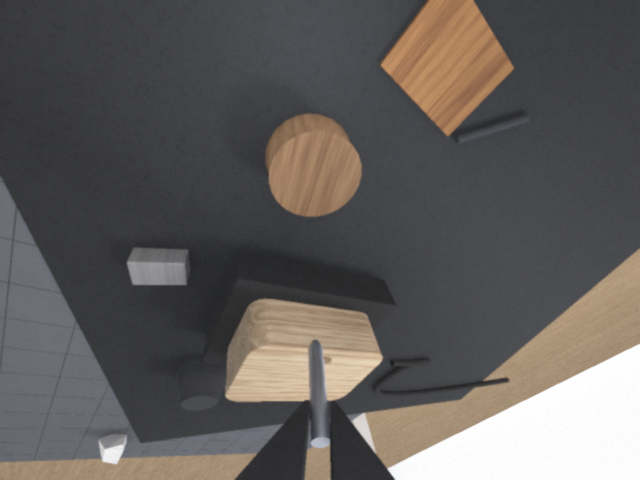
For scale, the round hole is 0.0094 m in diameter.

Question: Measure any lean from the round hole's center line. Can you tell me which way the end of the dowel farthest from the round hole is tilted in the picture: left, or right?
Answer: Left

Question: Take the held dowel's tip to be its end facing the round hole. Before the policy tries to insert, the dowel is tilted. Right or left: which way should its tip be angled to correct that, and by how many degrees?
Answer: Left, 6 degrees

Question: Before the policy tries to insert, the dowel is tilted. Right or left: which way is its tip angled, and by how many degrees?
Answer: Right, 6 degrees

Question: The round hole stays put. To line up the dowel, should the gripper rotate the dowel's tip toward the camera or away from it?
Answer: Rotate the tip 12° toward the camera.

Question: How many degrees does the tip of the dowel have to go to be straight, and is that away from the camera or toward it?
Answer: 12°, toward the camera

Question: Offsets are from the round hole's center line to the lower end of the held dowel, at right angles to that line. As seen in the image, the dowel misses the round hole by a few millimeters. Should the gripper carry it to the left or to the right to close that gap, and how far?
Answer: To the right, 2.0 mm

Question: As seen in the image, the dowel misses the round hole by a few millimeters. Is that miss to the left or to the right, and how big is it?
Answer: To the left, 2.0 mm

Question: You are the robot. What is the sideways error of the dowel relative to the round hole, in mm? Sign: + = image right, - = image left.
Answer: -2.0 mm

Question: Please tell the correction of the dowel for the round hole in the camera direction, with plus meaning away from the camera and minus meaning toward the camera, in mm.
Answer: +29.6 mm
